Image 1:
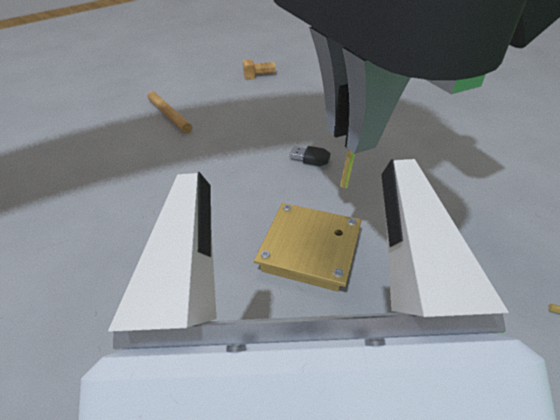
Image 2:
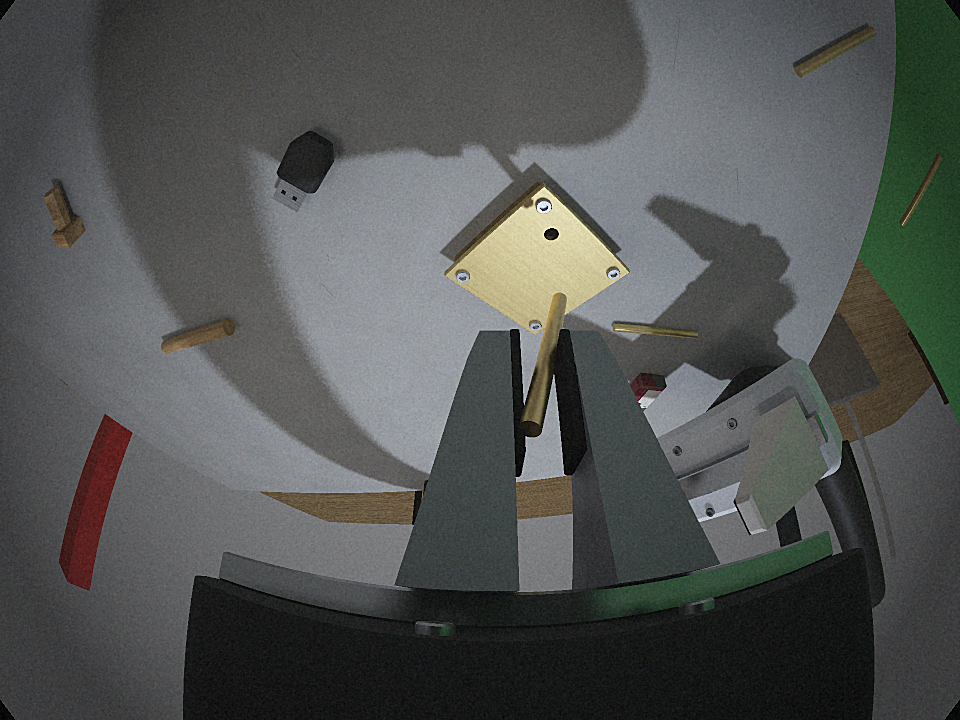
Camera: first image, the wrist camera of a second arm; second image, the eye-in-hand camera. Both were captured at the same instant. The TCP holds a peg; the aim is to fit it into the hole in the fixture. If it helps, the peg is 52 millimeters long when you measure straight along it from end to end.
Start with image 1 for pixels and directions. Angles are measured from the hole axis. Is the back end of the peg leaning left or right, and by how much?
Right, 3.6°
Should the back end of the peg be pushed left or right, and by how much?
Left, 3.6°
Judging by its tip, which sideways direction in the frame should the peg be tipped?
Right
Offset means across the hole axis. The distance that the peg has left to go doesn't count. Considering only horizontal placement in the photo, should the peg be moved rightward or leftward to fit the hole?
It should be moved rightward.
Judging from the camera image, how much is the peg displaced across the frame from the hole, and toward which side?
0.8 mm toward the left
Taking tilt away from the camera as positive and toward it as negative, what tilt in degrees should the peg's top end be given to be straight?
-20.9°
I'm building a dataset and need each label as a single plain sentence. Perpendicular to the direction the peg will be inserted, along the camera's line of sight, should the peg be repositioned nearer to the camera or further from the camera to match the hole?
It should be repositioned nearer to the camera.
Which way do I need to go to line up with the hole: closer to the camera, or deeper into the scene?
Closer to the camera.
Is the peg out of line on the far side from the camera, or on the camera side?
On the far side from the camera, 1.8 mm.
